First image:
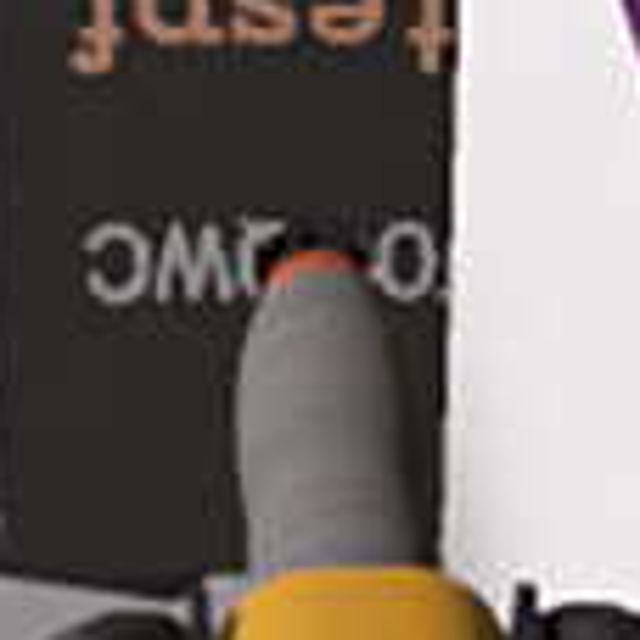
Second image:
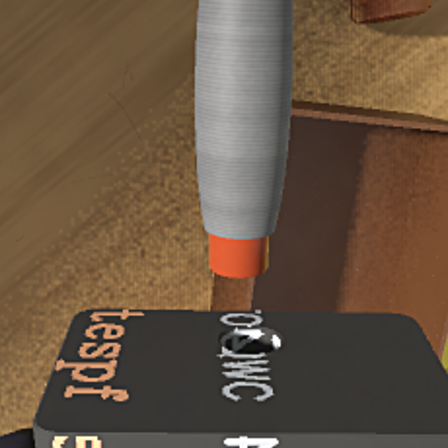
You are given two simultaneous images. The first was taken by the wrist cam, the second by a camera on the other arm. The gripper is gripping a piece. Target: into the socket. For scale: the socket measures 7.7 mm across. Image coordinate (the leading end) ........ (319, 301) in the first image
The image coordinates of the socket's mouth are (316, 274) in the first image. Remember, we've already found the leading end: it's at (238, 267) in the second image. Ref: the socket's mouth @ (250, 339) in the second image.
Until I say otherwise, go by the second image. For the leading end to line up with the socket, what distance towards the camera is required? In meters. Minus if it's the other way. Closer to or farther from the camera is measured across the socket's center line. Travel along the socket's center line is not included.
0.000

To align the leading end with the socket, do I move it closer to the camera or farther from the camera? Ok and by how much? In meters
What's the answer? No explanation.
0.000 m

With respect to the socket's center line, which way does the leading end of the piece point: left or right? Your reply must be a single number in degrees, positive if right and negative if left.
0
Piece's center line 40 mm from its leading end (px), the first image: (351, 612)
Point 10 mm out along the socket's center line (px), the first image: (322, 330)
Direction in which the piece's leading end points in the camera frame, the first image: [-0.07, -0.42, 0.91]
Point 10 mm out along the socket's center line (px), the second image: (253, 264)
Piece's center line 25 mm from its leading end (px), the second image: (245, 41)
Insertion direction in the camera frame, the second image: [-0.04, 0.87, 0.48]
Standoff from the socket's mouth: 0.010 m
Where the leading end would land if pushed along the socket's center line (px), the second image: (236, 339)
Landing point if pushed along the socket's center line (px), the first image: (313, 249)

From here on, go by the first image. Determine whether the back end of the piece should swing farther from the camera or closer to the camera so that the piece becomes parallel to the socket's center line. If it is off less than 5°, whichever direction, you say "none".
none

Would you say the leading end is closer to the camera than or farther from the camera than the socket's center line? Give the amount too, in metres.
Closer, 0.002 m
